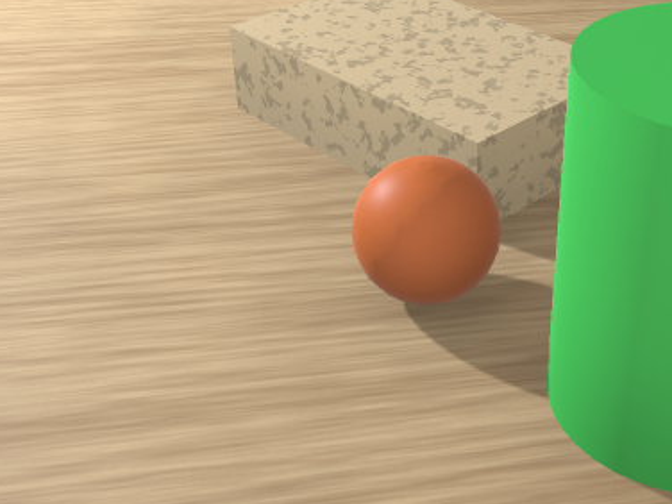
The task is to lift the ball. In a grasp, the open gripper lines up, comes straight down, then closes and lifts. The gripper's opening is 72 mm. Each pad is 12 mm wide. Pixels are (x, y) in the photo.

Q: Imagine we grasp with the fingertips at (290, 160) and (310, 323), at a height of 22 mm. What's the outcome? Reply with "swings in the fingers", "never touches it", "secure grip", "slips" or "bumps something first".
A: never touches it
